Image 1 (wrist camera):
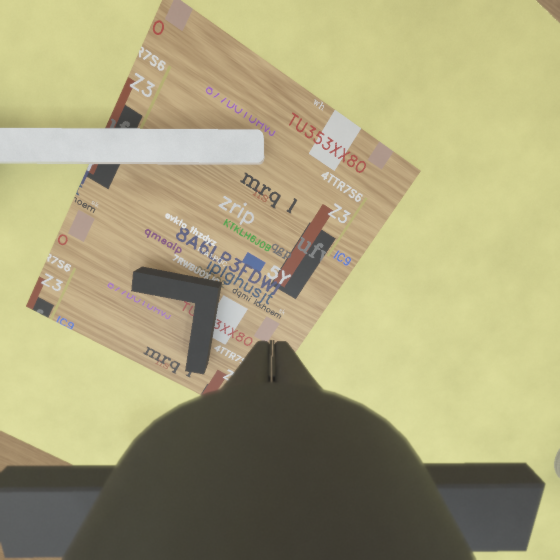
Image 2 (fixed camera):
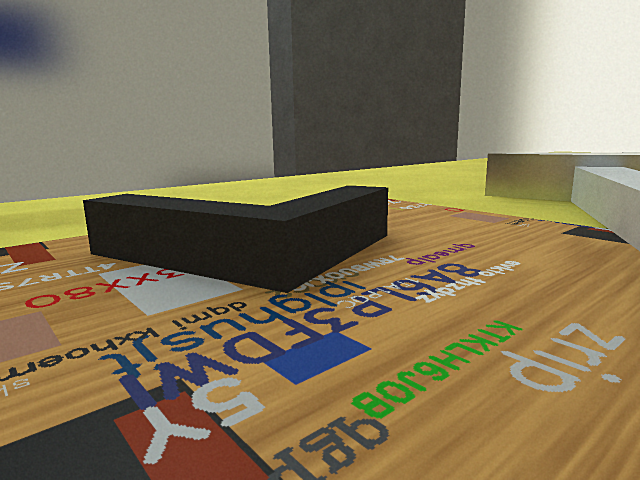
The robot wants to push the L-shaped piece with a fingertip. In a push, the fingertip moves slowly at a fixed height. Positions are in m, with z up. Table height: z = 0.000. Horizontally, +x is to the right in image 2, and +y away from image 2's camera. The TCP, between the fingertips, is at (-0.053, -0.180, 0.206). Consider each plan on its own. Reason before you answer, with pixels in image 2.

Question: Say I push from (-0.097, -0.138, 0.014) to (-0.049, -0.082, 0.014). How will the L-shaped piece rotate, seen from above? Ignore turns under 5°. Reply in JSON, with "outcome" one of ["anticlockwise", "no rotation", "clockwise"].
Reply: Center of mass: (252, 229)
Path: (146, 264) to (328, 218)
Looking along the push, its line passes 0.021 m right of the center of mass.
Pushing on the right turns it counterclockwise.
Answer: {"outcome": "anticlockwise"}

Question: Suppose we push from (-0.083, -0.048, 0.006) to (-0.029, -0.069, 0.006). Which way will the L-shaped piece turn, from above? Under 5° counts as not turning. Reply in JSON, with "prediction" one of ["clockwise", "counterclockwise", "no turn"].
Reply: Center of mass: (252, 229)
Path: (253, 223) to (374, 232)
Looking along the push, its line passes 0.031 m left of the center of mass.
Pushing on the left turns it clockwise.
Answer: {"prediction": "clockwise"}
